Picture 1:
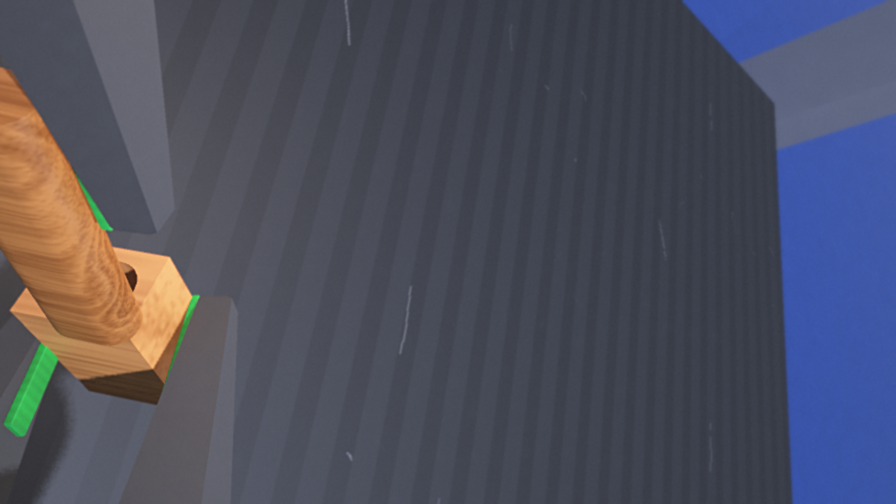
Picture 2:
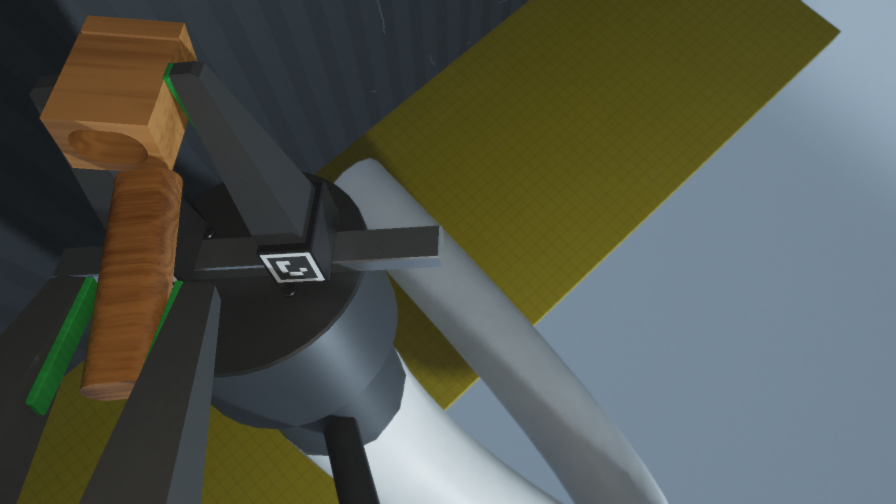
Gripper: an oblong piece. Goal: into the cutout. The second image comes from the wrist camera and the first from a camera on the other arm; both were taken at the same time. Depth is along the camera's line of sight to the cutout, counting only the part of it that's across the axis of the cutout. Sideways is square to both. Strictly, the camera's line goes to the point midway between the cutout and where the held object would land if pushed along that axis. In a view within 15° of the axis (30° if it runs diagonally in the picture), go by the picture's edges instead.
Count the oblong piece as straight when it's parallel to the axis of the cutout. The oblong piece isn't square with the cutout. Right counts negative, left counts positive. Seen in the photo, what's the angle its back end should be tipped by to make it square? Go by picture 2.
8°
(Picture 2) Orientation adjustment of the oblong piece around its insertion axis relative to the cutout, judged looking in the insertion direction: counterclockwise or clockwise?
clockwise
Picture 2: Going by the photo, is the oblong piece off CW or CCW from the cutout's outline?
It's off 3° CCW.
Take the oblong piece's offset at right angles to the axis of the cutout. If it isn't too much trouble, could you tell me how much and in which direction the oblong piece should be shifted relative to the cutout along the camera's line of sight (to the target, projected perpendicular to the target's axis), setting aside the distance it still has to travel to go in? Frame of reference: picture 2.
4 mm toward the camera
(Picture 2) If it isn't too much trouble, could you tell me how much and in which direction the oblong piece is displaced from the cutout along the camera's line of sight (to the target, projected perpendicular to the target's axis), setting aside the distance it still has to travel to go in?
4 mm away from the camera
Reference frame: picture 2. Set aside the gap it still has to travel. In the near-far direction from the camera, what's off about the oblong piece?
It's too far from the camera.
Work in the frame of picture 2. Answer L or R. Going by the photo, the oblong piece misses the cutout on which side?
R
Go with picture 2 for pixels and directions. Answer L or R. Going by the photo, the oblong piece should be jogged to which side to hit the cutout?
L
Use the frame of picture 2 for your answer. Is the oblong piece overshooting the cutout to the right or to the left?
right
